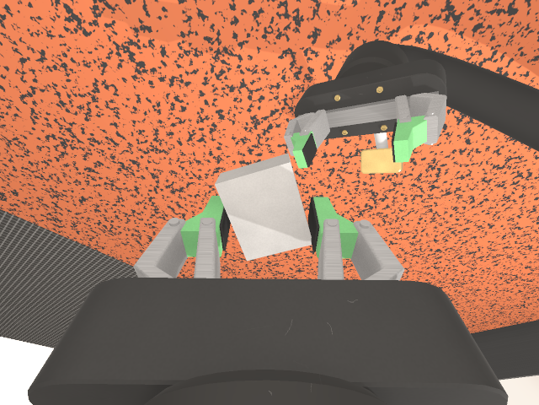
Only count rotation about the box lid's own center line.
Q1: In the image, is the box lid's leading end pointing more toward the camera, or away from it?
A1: Away
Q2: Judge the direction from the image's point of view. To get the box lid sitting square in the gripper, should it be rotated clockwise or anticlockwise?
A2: Clockwise
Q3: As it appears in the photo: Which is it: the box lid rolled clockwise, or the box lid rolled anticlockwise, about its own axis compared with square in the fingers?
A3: Anticlockwise
